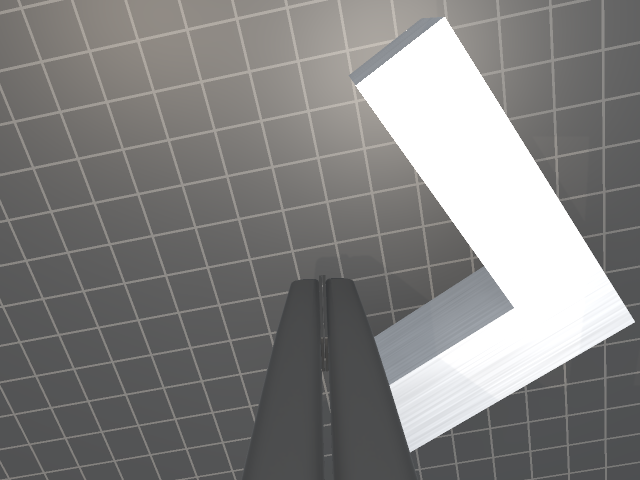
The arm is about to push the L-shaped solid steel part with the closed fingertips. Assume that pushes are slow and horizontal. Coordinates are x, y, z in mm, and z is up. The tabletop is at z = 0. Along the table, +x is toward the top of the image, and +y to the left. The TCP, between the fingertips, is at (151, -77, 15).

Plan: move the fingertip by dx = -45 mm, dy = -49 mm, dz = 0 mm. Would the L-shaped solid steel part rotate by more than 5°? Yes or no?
Yes
